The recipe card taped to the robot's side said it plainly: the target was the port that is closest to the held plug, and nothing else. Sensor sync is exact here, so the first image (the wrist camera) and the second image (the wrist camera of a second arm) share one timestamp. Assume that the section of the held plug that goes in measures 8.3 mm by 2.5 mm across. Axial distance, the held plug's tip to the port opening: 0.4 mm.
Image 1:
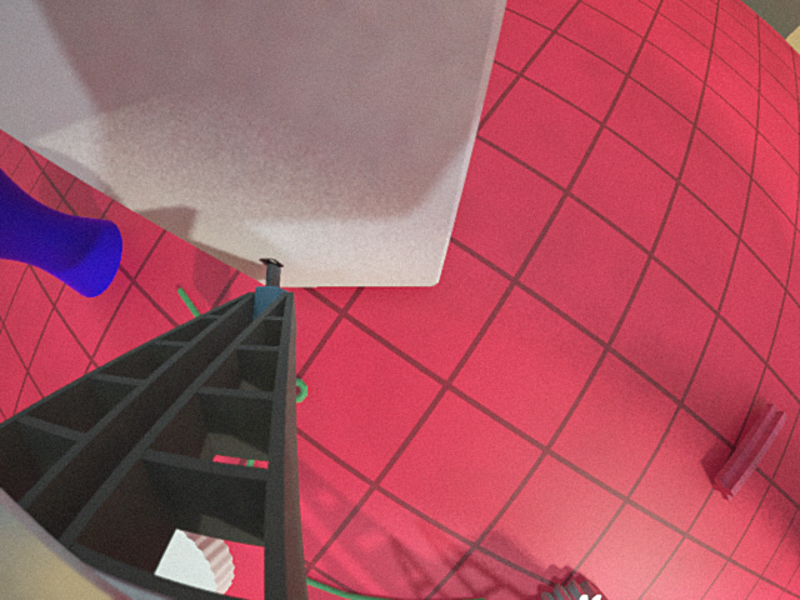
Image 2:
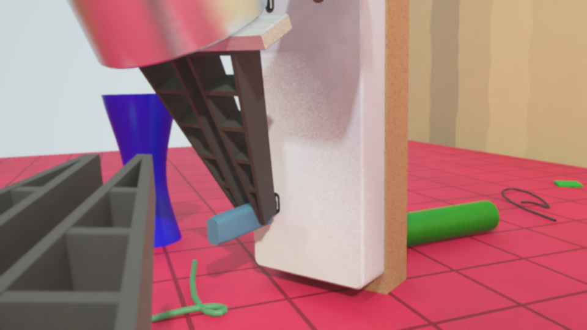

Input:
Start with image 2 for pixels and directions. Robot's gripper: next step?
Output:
Tilt the held plug's tail end 2° toward the top of the picture and 2° nearer to the camera, pivoting on its tip. Roll it 2° anticlockwise, as seen from its tail end. Shift the held plug 1.9 mm toward the top of the picture and 0.6 mm nearer to the camera. Then slide it straight in.
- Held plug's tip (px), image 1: (274, 265)
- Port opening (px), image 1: (271, 263)
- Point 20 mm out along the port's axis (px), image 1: (267, 331)
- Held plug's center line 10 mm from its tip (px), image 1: (271, 299)
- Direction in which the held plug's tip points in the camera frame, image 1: [0.03, -0.99, 0.11]
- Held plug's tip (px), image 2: (275, 207)
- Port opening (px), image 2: (275, 203)
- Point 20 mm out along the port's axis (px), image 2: (250, 211)
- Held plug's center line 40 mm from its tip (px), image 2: (219, 229)
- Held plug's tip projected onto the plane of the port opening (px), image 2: (275, 207)
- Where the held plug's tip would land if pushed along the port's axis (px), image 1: (274, 264)
